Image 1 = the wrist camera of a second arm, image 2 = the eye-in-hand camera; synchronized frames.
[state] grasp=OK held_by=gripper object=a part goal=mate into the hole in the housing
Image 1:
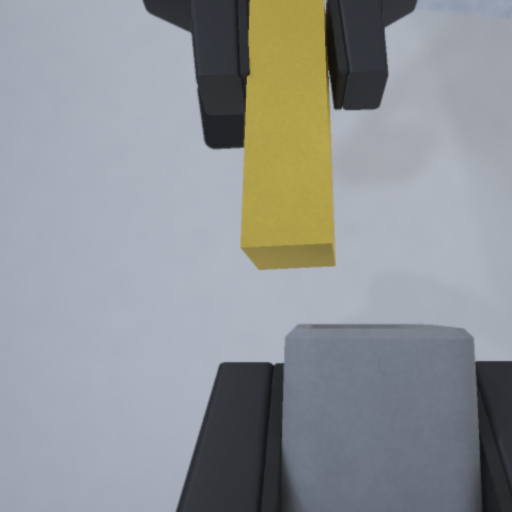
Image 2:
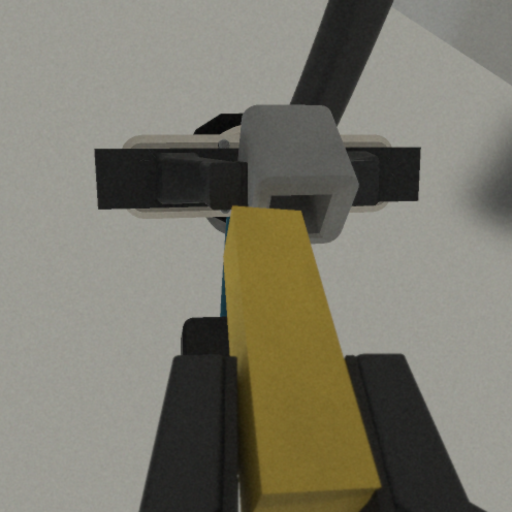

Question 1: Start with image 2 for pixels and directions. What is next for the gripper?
Swing the part's tail end 9° further from the camera, pivoting on its tip. Turn it 6° anticlockwise, as seen from its tail end. Shift the part 10.6 mm to the right and 12.9 mm further from the camera. Then slide it straight in.
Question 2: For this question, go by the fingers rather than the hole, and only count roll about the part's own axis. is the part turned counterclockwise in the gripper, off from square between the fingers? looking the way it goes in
no
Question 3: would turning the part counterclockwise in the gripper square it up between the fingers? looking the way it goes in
yes
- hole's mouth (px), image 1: (365, 326)
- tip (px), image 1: (292, 257)
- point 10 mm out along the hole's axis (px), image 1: (365, 269)
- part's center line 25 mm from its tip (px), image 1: (291, 147)
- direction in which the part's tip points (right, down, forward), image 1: [0.04, 0.94, -0.35]
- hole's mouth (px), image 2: (297, 218)
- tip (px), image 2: (260, 234)
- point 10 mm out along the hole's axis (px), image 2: (304, 245)
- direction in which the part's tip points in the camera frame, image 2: [-0.11, -0.65, 0.75]
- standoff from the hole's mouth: 13.0 mm
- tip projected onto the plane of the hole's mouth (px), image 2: (254, 196)
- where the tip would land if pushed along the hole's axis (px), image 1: (290, 324)
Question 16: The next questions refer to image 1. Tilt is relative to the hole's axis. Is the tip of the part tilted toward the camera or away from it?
toward
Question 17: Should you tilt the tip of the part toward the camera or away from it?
away
